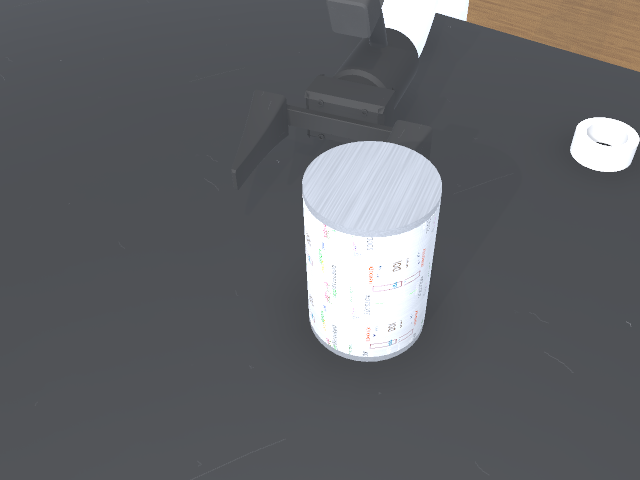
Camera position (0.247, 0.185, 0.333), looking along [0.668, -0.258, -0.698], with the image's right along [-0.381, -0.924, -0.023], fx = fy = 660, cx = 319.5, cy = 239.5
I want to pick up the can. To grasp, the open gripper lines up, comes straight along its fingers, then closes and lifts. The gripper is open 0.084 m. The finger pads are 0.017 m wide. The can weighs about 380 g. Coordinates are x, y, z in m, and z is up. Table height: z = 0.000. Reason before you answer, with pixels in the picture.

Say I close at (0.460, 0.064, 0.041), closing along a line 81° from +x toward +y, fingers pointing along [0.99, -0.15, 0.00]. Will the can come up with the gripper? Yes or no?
Open fingertips: (312, 322) and (453, 293)
Their height above the table: 0.041 m
Way in: clear.
The fingers overlap it by 0.007 m from their tips.
They meet a corner or a slope.
That's too steep for friction to hold.
Answer: No
